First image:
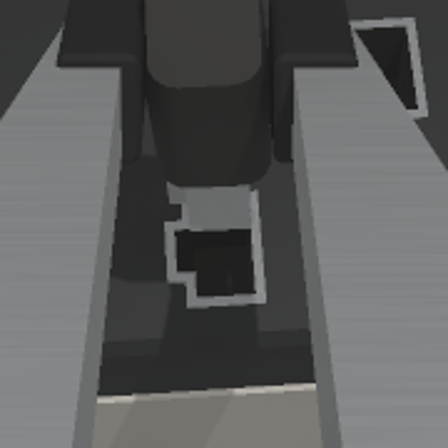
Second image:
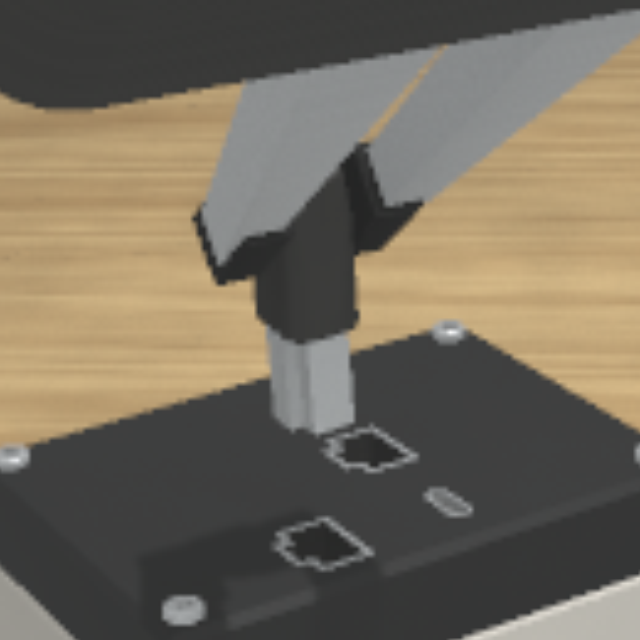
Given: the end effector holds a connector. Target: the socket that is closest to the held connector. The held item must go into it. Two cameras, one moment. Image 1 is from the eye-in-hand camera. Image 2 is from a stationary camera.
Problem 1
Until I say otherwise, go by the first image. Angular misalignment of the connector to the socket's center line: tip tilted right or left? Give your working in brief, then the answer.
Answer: Tip at (219, 181)
30 mm back along its center line: (206, 61)
If it were straight, that would be at (216, 54)
The difference has a component of 10.0 px left
At about 10.4 px/mm, that's 10.0 / 10.4 = 1.0 mm
Its upper end leans asin(1.0 / 30) = 2° that way, so its tip points right
Answer: right

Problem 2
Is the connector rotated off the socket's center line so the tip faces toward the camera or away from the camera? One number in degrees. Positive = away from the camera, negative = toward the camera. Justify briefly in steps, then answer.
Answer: Tip at (219, 181)
30 mm back along its center line: (206, 61)
If it were straight, that would be at (216, 54)
The difference has a component of 6.2 px toward the camera
At about 9.23 px/mm, that's 6.2 / 9.23 = 0.7 mm
Its upper end leans asin(0.7 / 30) = 1° that way, so its tip points away from the camera
Answer: +1

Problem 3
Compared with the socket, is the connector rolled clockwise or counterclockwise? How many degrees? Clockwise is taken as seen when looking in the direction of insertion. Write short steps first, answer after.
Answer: Across its tip, its midline runs from (179, 183) to (258, 179)
Matched to the socket, that would run from (179, 184) to (258, 178)
So it's rolled about 2° clockwise
Answer: clockwise, 2 deg

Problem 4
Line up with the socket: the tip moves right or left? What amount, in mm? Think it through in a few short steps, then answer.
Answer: Tip at (219, 181), socket at (222, 248)
Gap along the axis ≈ 21.7 mm
Pushed straight in, it lands at (220, 253)
Its miss has a component of 2.5 px left
Scale that way ≈ 8.21 px/mm
Offset = 2.5 / 8.21 = 0.3 mm
Answer: right, 0.3 mm
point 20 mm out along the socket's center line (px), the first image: (221, 182)
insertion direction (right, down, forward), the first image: [0.01, 0.52, 0.85]
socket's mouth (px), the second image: (324, 543)
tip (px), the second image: (315, 415)
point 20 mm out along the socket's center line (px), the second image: (316, 423)
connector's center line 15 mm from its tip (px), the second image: (307, 321)
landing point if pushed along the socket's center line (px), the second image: (324, 545)
